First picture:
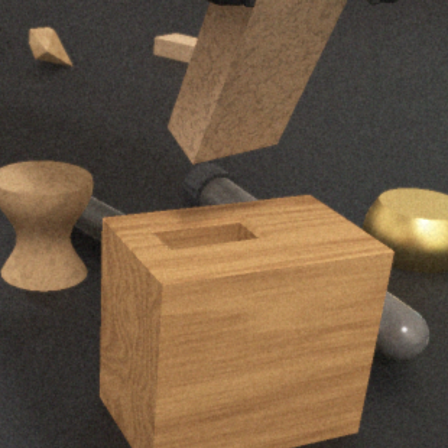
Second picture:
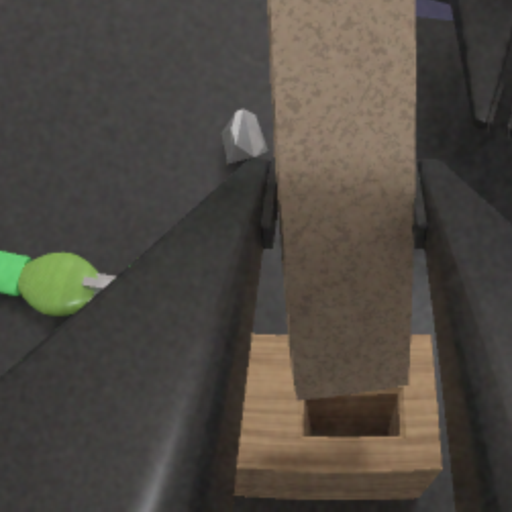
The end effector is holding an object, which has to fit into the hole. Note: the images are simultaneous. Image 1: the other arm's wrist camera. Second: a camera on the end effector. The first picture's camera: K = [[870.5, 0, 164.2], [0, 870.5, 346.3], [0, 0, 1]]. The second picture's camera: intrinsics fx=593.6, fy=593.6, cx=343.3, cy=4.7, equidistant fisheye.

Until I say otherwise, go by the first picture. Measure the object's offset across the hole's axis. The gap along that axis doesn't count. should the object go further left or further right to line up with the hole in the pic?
further left
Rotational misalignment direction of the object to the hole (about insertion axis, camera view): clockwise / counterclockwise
counterclockwise
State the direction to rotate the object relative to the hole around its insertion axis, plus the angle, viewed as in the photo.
clockwise, 11°
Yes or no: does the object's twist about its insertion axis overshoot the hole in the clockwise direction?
No
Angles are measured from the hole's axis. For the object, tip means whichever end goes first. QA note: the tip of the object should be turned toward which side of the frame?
Right
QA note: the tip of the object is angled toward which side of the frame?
Left
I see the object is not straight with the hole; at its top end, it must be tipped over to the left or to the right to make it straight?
It must be tipped to the left.
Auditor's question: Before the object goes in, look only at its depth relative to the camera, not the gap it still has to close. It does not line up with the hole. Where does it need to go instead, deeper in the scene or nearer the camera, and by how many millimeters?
Deeper in the scene, 1.1 mm
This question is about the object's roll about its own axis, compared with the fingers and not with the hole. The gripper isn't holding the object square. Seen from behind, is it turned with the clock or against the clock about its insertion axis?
It's turned against the clock.
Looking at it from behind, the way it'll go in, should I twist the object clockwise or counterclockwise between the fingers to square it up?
clockwise
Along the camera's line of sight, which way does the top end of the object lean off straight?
Toward the camera
